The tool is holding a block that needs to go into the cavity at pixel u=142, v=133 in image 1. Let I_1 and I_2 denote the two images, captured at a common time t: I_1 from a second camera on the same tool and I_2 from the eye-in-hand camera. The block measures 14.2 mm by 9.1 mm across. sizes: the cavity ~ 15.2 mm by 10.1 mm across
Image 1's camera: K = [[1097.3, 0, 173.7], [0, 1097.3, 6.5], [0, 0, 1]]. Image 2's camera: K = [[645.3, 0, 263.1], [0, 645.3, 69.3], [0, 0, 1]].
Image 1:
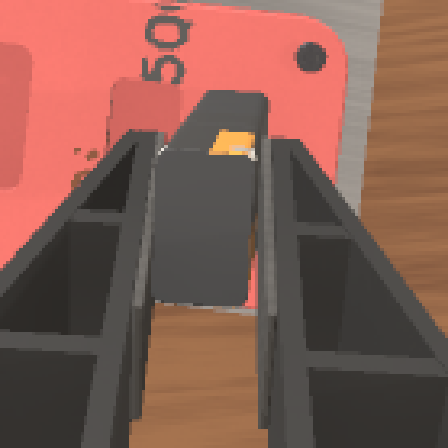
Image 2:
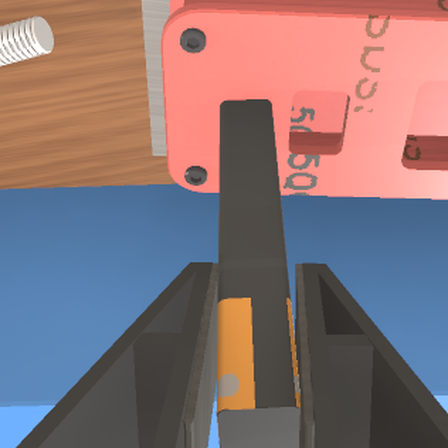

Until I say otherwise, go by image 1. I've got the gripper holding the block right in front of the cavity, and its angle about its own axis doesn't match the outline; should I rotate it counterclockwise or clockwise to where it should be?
Rotate it 3° clockwise.
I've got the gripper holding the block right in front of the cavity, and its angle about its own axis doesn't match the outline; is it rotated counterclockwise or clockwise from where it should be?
It's rotated 3° counterclockwise from where it should be.
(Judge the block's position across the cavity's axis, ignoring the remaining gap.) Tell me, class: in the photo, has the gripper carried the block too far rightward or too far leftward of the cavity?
It has carried it too far rightward.
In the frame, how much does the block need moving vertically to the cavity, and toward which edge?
0.7 mm, toward the top edge
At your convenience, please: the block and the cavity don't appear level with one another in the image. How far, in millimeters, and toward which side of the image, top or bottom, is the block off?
Toward the bottom, 0.7 mm
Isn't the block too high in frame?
No
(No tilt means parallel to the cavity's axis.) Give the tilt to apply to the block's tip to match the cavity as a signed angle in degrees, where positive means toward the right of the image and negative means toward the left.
-2°
